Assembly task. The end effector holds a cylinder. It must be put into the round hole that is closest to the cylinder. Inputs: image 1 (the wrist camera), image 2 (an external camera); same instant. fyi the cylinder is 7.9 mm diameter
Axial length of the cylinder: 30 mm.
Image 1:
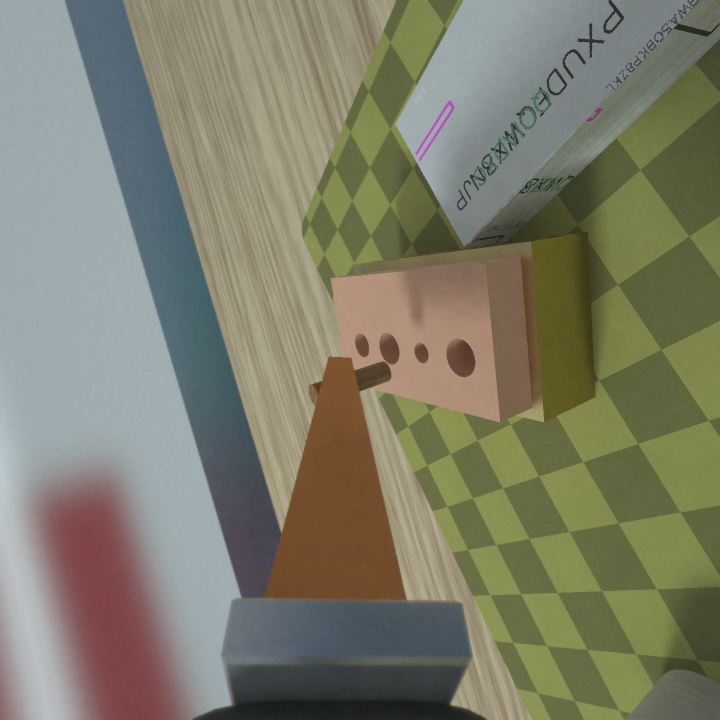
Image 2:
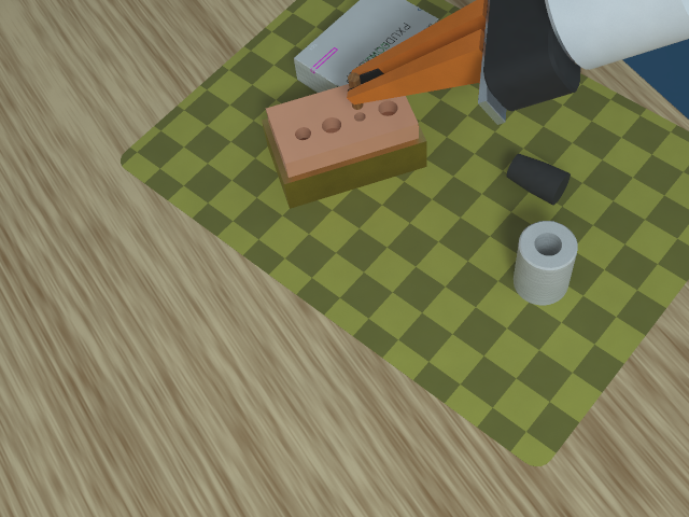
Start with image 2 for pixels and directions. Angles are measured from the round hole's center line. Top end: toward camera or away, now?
toward

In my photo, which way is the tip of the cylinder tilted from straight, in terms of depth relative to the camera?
Away from the camera

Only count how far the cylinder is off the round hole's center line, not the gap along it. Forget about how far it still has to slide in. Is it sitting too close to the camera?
Yes
